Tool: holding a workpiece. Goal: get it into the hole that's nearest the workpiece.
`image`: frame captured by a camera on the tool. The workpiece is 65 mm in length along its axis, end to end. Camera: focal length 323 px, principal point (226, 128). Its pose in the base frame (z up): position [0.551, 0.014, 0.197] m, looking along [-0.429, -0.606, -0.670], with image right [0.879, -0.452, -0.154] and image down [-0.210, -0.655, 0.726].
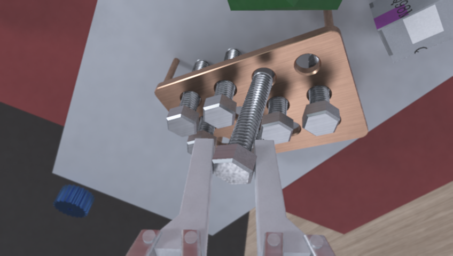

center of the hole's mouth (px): (264, 77)
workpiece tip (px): (263, 79)
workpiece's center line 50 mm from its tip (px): (239, 147)
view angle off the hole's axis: 38°
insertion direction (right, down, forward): [0.15, -0.73, 0.67]
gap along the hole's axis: 10.6 mm
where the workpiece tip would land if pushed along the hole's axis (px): (264, 68)

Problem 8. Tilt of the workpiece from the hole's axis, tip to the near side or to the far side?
near side

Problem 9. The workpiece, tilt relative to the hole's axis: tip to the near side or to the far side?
near side

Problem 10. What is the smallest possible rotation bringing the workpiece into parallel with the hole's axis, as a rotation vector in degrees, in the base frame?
[1, 9, 0]

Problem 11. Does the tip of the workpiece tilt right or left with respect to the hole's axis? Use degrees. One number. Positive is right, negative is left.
8

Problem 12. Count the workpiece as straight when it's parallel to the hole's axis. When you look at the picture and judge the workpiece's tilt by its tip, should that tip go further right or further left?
The tip should go further left.

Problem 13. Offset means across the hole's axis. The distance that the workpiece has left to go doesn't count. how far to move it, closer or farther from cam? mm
farther, 7.0 mm

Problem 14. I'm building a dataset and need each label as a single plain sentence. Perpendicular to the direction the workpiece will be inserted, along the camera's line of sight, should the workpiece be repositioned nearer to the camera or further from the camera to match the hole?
It should be repositioned further from the camera.

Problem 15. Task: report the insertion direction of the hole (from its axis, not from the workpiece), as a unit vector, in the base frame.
[0.00, 0.00, -1.00]
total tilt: 9°
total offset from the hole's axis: 7.0 mm
